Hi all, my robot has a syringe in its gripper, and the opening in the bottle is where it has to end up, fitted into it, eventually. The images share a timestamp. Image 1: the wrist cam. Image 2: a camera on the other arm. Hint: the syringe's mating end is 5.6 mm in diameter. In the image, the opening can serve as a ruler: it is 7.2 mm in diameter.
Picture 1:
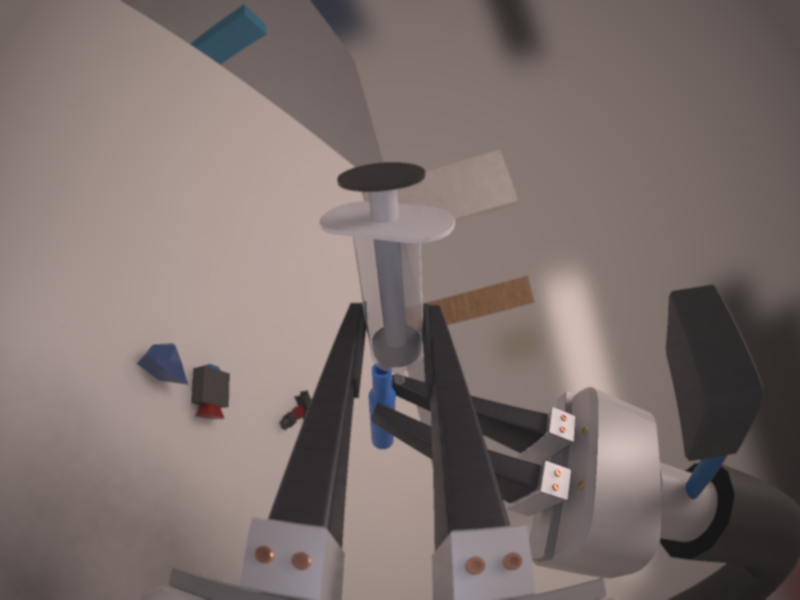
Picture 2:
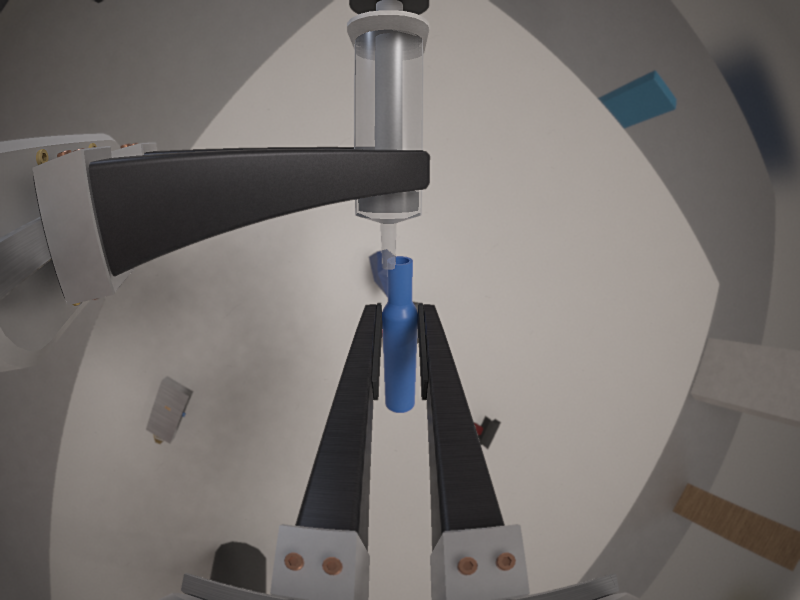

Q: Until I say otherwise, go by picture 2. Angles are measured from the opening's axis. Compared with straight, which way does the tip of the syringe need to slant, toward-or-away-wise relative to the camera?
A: Away from the camera

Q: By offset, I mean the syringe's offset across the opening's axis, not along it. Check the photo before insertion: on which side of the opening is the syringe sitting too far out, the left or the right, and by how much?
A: The left, 4.1 mm

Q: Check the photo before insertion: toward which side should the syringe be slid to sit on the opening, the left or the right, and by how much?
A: The right, 4.1 mm

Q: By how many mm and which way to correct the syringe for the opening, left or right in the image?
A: 4.1 mm right

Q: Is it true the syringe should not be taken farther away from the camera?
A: No

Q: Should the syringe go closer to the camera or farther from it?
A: Farther

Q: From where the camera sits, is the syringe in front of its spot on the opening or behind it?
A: in front
